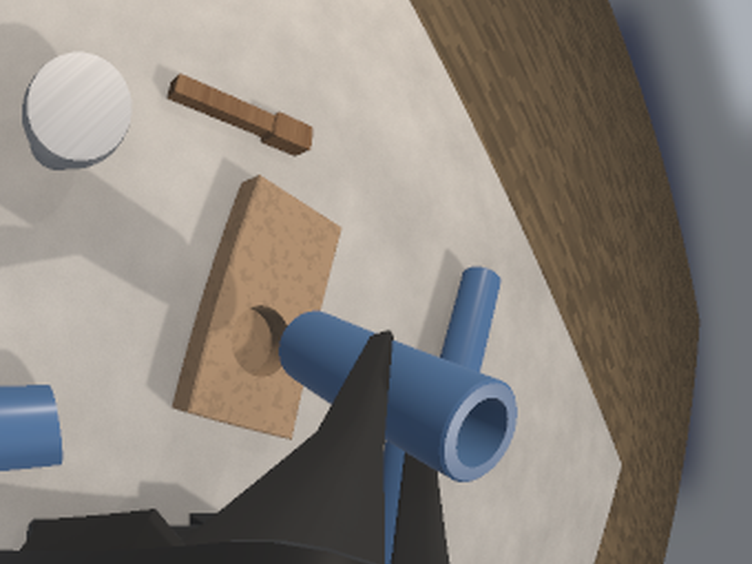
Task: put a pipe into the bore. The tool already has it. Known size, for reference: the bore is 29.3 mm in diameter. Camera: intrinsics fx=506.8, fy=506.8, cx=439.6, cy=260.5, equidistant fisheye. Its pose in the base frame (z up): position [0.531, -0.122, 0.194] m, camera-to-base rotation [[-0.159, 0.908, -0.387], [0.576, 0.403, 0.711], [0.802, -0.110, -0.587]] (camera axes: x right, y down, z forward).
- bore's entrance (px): [262, 341]
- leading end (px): [312, 347]
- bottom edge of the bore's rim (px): [262, 376]
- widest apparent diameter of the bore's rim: 71 px
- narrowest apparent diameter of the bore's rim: 58 px
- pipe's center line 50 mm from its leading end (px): [397, 391]
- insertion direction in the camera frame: [-0.80, 0.11, 0.59]
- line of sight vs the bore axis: 33°
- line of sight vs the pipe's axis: 33°
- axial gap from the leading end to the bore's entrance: 33.9 mm
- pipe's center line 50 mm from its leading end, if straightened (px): [420, 348]
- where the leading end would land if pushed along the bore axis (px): [261, 346]
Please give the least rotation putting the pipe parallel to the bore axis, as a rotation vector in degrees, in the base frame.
[-5, -16, 0]
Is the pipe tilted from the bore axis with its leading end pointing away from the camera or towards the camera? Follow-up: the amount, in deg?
away, 10°
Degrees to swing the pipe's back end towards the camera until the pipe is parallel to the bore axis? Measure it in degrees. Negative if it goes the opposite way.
-10
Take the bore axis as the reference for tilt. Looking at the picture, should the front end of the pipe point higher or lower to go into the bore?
lower
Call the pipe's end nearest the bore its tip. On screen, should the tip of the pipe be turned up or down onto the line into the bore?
down
